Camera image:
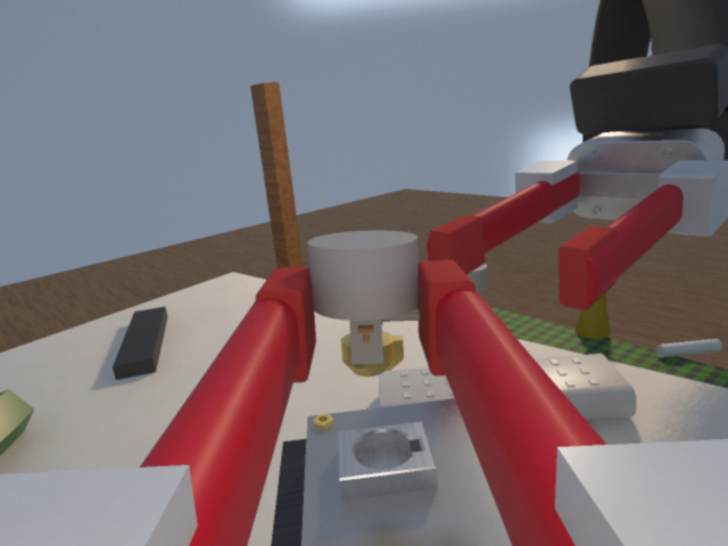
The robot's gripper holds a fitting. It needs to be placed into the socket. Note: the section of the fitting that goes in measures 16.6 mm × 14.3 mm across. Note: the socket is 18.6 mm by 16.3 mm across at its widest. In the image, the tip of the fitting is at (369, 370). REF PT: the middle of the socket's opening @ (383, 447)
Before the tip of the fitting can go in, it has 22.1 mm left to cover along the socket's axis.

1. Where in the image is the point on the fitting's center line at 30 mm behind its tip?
(363, 261)
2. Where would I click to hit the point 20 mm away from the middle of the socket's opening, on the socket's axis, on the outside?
(377, 384)
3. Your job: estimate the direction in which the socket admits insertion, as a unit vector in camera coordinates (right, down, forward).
[0.09, 0.95, 0.31]
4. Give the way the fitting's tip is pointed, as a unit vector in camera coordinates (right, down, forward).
[0.05, 0.97, 0.23]
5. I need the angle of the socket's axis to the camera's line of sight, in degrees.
53°
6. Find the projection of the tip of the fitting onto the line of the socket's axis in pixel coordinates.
(376, 377)
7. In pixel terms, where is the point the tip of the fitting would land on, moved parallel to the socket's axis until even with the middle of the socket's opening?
(375, 439)
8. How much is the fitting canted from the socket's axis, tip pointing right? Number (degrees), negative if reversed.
-3
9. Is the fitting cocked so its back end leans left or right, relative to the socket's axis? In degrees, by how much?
Right, 3°
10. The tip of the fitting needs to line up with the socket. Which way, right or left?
Right
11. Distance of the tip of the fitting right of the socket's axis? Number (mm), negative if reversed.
-1.9
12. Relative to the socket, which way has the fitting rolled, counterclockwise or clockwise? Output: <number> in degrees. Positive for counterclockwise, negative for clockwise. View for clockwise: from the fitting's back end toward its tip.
-5
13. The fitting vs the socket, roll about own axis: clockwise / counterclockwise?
Clockwise
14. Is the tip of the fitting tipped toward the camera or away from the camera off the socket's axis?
Toward
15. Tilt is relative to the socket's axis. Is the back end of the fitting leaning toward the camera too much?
No
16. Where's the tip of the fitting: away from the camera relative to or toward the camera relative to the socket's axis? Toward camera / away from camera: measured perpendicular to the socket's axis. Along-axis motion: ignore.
Away
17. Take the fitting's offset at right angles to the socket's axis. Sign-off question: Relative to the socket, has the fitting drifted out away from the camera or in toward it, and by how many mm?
Out away from the camera, 4.1 mm
